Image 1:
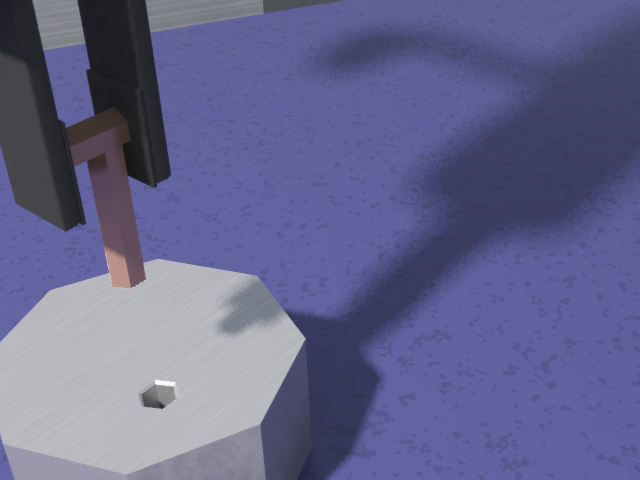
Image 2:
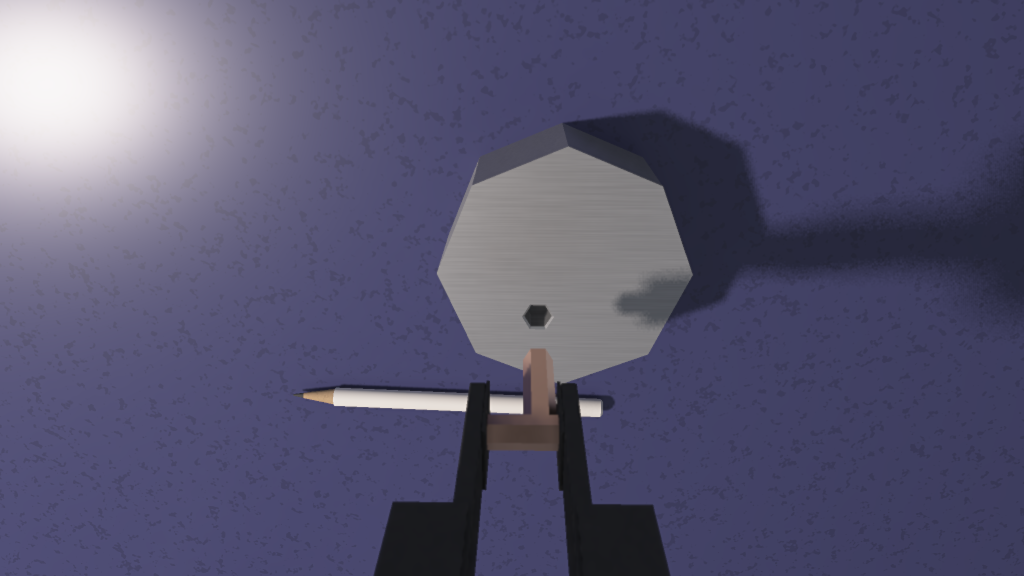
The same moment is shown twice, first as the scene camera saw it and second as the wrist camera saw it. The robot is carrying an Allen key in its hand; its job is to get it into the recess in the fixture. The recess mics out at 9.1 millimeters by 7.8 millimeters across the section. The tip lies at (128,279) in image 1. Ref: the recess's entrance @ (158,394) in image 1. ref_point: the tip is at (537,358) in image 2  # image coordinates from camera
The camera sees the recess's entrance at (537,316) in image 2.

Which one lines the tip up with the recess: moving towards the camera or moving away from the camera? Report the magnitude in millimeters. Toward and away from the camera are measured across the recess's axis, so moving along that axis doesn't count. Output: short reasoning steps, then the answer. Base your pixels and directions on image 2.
Image 2: tip at (537,358), recess at (537,316)
Image 1: tip at (128,279), recess at (158,394)
Let g be the gap along the axis, d the offset away from image 2's camera, and s the offset to the right in image 2
s ≈ -0.4 mm
In image 2 it looks 12.0 mm out along the axis: 0.44 g + 0.9 d = 12.0
In image 1 it looks 25.7 mm out along the axis: 0.74 g - 0.54 d + 0.39 s = 25.7
Solving: g = 32.9 mm, d = -2.8 mm
Answer: Away, 2.8 mm
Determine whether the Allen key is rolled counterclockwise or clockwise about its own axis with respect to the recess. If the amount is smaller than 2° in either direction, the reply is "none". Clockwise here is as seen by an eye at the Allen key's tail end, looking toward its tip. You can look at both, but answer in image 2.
none
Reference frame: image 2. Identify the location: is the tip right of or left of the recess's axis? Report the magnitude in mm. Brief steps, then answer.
Tip at (537,358), recess at (537,316)
Gap along the axis ≈ 32.9 mm
Pushed straight in, it lands at (536,309)
Its miss has a component of 1.4 px left
Scale that way ≈ 3.04 px/mm
Offset = 1.4 / 3.04 = 0.5 mm
Answer: Left, 0.5 mm
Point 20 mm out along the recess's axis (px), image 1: (146,329)
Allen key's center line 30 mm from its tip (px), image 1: (105,158)
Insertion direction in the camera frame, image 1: [0.04, 0.83, 0.55]
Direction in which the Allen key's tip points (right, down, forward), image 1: [0.04, 0.83, 0.55]
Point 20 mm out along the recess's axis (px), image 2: (539,345)
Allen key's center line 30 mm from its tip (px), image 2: (539,419)
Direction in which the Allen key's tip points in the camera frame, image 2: [0.02, -0.40, 0.92]
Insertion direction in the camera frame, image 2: [0.02, -0.40, 0.92]
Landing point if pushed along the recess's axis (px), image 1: (149,390)
